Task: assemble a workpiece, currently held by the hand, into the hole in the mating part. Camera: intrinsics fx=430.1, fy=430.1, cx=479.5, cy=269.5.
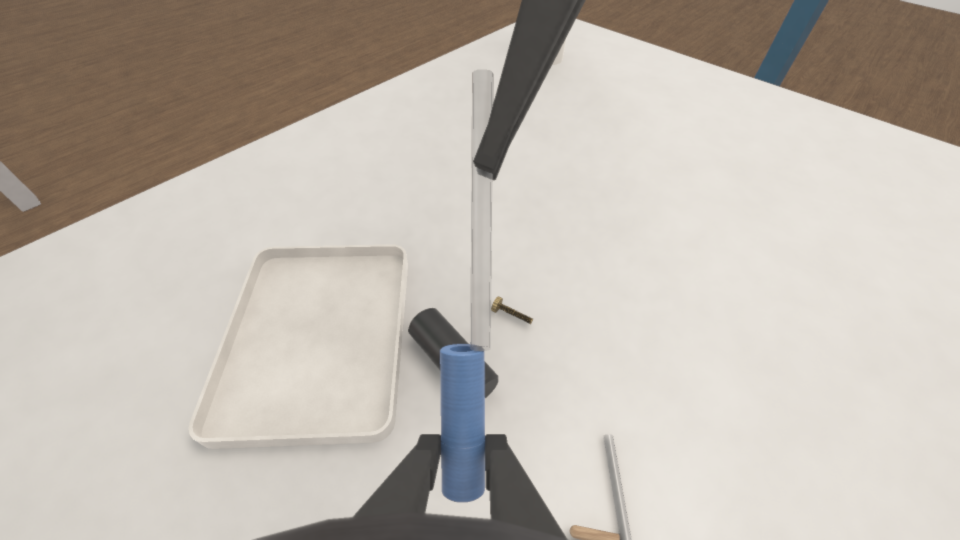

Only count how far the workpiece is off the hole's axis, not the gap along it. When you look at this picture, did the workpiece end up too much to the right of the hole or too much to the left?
right

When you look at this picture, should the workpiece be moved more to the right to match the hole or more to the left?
left

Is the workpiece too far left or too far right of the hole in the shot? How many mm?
Right, 6.1 mm
